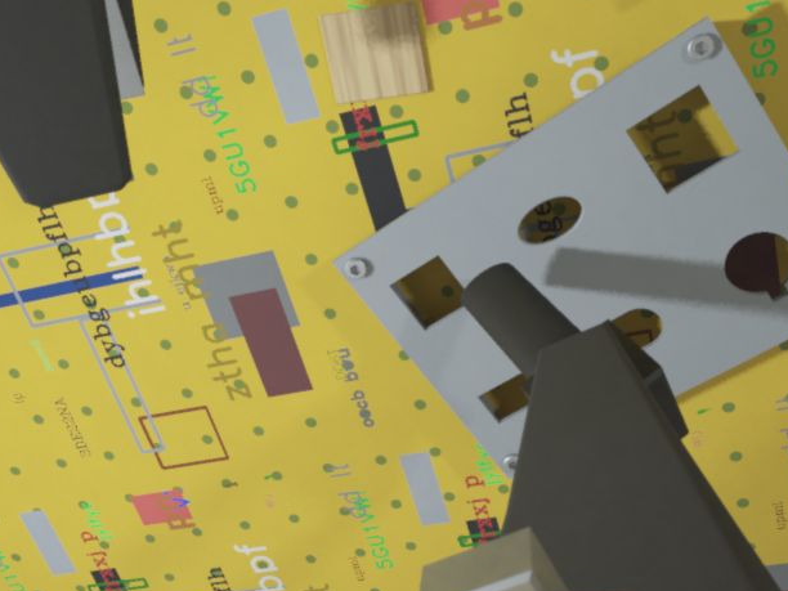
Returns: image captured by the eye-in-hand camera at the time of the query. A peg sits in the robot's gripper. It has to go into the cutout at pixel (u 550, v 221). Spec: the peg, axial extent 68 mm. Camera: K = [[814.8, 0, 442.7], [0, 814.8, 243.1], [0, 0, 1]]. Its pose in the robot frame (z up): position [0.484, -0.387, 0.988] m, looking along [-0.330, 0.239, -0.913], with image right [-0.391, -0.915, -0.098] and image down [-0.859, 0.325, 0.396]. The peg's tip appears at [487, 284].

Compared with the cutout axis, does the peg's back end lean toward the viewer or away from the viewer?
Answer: away
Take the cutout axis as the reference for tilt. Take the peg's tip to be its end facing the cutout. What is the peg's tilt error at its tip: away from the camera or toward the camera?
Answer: The tip is off by 7° toward the camera.
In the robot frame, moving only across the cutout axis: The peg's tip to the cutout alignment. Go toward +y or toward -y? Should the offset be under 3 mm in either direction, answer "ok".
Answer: -y
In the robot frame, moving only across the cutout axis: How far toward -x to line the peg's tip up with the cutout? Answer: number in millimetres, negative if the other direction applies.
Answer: -5.8
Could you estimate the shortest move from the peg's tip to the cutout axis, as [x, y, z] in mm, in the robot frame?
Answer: [5.8, -21.2, 0.0]
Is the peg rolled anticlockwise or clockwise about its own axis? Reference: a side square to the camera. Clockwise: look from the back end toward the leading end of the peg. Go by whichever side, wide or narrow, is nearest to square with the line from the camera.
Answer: clockwise
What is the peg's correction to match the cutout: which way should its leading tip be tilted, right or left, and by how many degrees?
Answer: Right, 31 degrees
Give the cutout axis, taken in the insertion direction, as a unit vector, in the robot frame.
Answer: [0.00, 0.00, -1.00]
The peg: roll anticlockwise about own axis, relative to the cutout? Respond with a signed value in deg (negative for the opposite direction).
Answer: -8
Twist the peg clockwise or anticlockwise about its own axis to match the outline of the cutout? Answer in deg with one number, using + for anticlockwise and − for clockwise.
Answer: 8
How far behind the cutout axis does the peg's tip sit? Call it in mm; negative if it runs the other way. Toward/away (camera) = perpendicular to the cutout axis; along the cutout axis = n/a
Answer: 13.5
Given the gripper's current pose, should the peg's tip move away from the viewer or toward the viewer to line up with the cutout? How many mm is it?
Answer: 13.5 mm toward
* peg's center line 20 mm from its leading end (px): [522, 321]
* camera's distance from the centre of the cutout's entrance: 23.9 cm
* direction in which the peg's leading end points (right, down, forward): [-0.42, -0.45, 0.79]
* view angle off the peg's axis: 42 degrees
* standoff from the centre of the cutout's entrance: 15.3 mm
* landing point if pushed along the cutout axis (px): [489, 262]
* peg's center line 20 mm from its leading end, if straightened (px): [483, 318]
